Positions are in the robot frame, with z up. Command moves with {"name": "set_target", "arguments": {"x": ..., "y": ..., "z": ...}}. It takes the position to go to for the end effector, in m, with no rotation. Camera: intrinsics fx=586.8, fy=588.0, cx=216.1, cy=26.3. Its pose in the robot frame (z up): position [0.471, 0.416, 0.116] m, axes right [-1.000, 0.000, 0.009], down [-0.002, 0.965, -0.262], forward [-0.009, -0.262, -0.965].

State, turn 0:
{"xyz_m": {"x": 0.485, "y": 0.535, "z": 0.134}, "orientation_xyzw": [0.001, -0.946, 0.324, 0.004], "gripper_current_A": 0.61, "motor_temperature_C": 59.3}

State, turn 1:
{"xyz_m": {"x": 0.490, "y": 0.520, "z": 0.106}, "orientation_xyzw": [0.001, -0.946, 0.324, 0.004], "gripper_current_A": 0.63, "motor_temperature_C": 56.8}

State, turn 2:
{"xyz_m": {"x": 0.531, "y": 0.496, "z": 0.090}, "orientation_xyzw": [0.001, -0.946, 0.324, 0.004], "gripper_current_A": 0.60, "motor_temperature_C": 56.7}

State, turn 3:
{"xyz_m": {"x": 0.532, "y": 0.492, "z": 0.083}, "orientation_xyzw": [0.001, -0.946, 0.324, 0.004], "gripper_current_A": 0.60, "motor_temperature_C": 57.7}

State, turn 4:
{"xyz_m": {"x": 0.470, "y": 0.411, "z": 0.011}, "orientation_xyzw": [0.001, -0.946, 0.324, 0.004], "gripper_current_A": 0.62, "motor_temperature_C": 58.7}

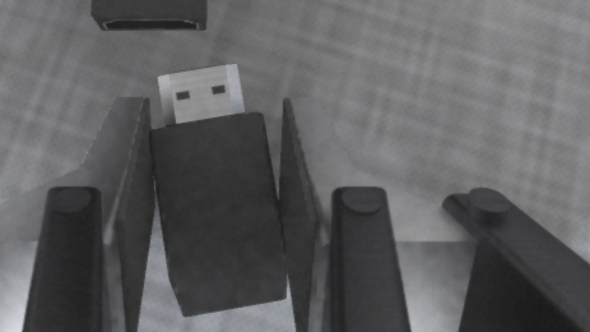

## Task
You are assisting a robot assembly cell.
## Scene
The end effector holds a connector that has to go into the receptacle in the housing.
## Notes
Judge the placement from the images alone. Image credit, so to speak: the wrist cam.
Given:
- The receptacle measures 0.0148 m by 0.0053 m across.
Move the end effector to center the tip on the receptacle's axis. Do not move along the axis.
{"name": "set_target", "arguments": {"x": 0.477, "y": 0.411, "z": 0.021}}
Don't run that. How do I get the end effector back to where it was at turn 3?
{"name": "set_target", "arguments": {"x": 0.532, "y": 0.492, "z": 0.083}}
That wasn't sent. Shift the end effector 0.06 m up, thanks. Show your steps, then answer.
Now at {"x": 0.470, "y": 0.411, "z": 0.011}
Move by {"x": 0.000, "y": 0.000, "z": 0.060}
x: 0.470 + 0.000 = 0.470
y: 0.411 + 0.000 = 0.411
z: 0.011 + 0.060 = 0.071
Final answer: {"name": "set_target", "arguments": {"x": 0.470, "y": 0.411, "z": 0.071}}
